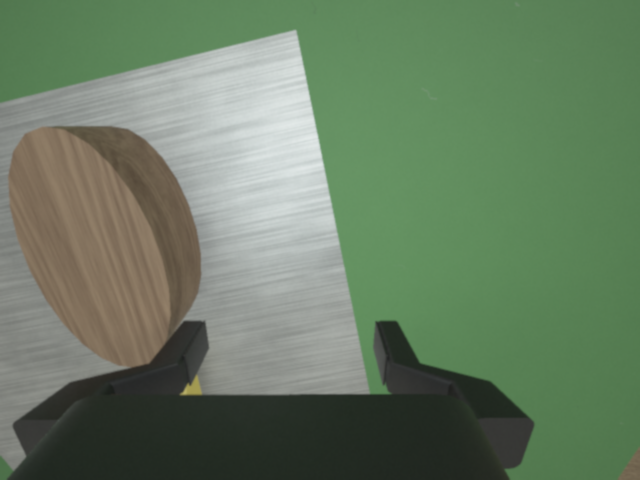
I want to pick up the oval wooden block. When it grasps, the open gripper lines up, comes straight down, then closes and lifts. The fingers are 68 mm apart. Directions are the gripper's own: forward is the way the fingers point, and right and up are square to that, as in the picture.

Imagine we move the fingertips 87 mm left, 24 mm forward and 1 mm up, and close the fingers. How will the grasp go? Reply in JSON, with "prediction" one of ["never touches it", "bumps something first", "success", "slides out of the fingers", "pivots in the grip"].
{"prediction": "success"}
